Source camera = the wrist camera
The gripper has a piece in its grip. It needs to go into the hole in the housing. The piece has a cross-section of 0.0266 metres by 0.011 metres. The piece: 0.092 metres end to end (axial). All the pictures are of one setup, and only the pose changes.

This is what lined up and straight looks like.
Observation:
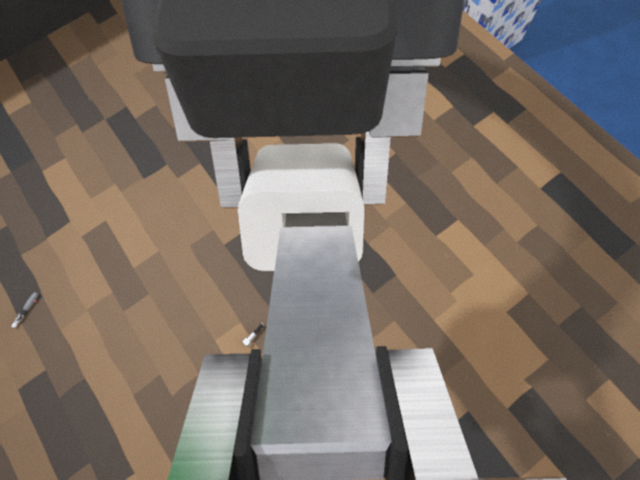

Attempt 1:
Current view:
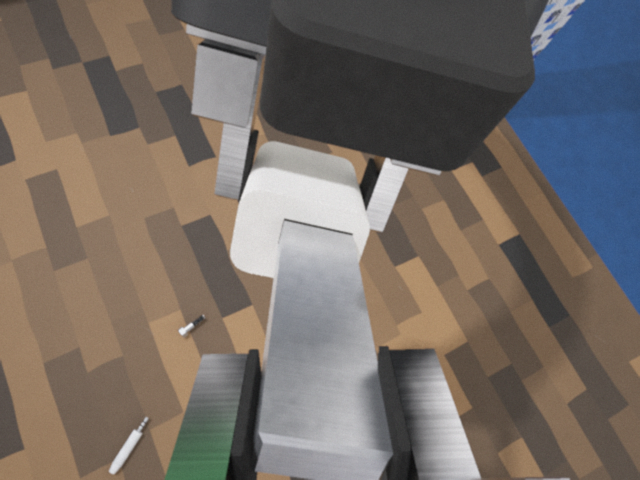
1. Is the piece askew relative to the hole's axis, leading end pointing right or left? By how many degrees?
0.0 degrees
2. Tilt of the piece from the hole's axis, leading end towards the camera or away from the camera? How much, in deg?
Away, 0.1 degrees
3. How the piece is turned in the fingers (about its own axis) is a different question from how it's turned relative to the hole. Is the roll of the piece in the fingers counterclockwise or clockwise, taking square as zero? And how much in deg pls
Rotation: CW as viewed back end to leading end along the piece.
Clockwise, 15.3 degrees

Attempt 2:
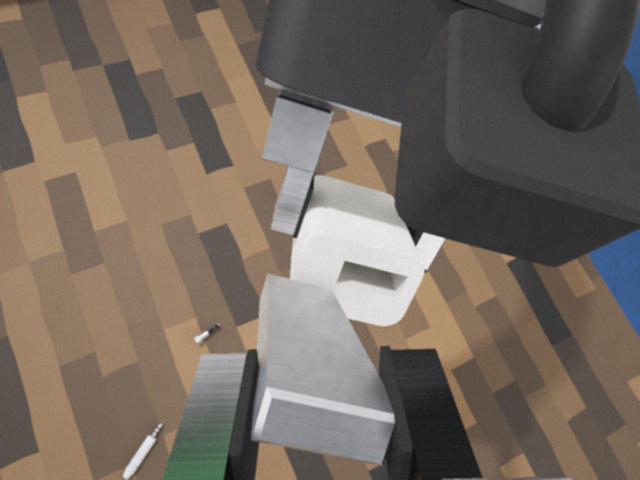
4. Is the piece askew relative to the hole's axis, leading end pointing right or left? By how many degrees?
Left, 7.5 degrees
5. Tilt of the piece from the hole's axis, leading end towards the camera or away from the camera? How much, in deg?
Away, 19.3 degrees
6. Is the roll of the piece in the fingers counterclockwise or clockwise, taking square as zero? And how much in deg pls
Clockwise, 17.8 degrees

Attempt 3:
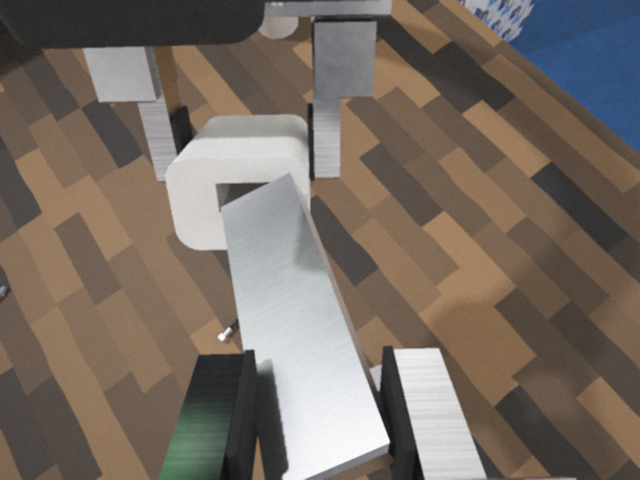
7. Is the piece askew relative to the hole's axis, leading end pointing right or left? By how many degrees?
Left, 18.4 degrees
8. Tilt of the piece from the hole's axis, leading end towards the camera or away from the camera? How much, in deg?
Towards, 11.4 degrees
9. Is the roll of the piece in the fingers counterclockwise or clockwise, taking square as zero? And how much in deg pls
Counterclockwise, 21.3 degrees

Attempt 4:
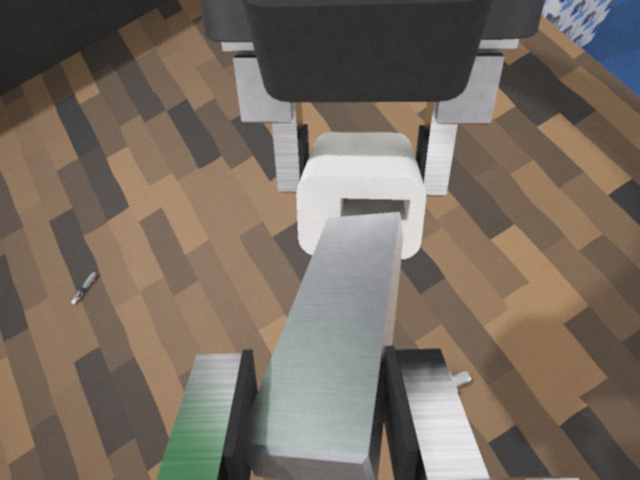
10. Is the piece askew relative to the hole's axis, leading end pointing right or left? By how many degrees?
Right, 7.3 degrees
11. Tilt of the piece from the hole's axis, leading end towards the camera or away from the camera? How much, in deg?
Towards, 4.7 degrees
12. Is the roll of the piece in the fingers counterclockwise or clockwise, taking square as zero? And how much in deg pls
Counterclockwise, 11.8 degrees

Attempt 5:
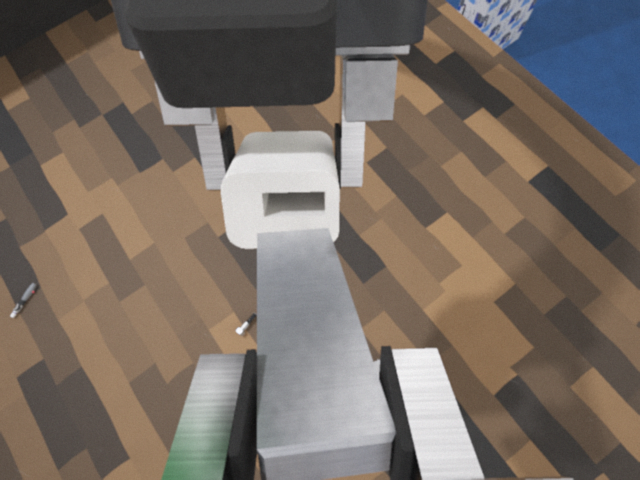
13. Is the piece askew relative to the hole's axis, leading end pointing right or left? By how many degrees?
Left, 6.2 degrees
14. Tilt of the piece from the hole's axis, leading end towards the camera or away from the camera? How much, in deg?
Away, 1.7 degrees
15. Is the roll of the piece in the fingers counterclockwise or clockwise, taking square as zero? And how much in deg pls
Counterclockwise, 0.1 degrees

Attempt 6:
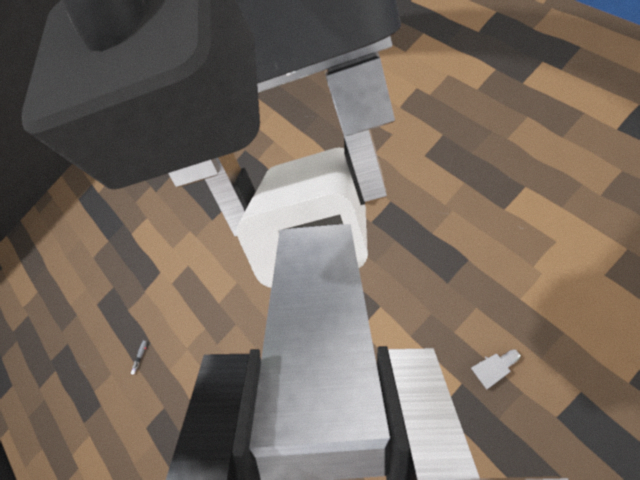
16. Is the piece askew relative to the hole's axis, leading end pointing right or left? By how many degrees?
Left, 5.3 degrees
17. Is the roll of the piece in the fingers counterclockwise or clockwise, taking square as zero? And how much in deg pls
Counterclockwise, 3.9 degrees

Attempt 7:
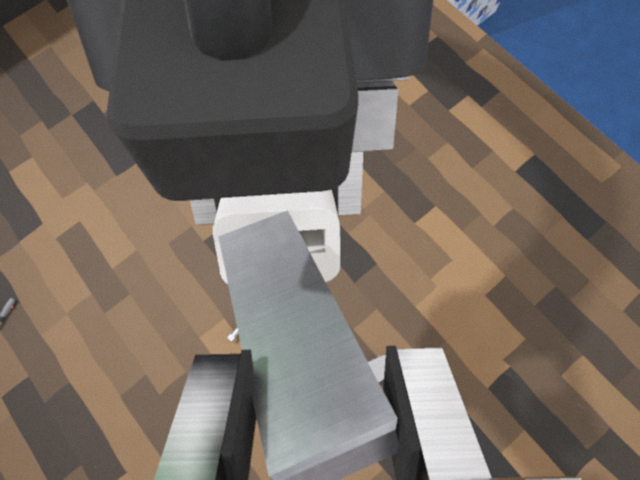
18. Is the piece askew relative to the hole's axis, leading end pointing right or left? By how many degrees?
Left, 13.0 degrees
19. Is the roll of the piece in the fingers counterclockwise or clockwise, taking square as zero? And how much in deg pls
Counterclockwise, 13.2 degrees
